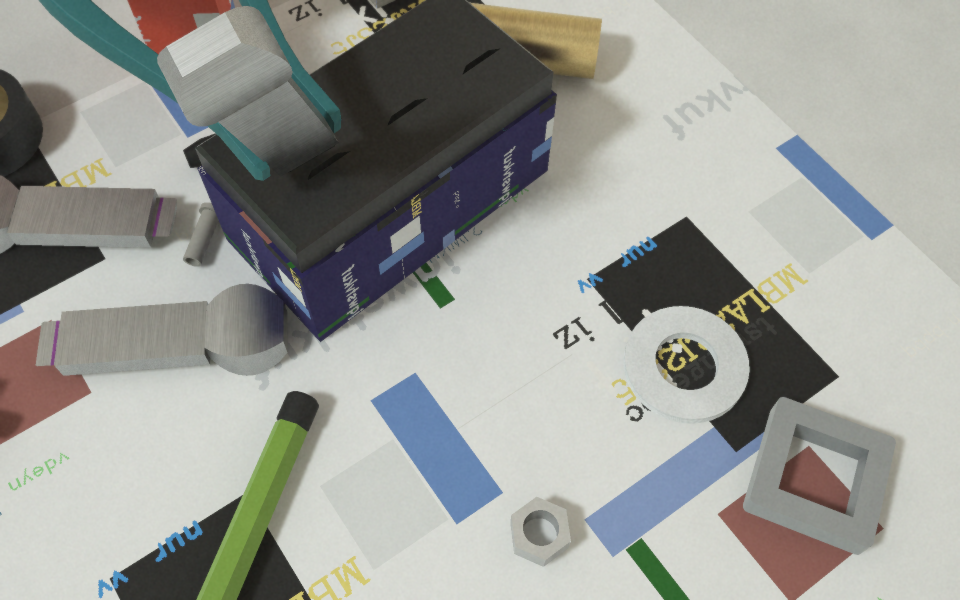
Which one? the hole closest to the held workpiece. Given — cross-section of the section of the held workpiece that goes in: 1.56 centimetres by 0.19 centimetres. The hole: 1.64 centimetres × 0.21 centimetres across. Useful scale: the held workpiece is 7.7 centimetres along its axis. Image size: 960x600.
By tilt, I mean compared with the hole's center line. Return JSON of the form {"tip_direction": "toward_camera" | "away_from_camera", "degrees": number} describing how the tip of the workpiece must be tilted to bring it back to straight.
{"tip_direction": "toward_camera", "degrees": 17}
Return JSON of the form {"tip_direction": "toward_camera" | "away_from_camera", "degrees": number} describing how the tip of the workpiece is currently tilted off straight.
{"tip_direction": "away_from_camera", "degrees": 17}
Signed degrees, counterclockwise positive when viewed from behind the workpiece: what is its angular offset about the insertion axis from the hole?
-14
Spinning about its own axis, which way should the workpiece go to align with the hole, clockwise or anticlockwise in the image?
It should go anticlockwise.
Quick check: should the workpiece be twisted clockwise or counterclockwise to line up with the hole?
counterclockwise
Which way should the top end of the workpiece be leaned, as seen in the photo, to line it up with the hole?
Right
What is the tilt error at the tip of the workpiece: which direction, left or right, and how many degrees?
Right, 12°
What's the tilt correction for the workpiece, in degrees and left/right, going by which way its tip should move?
12° left
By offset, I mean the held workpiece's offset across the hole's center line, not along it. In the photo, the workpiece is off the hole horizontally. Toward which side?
The left side
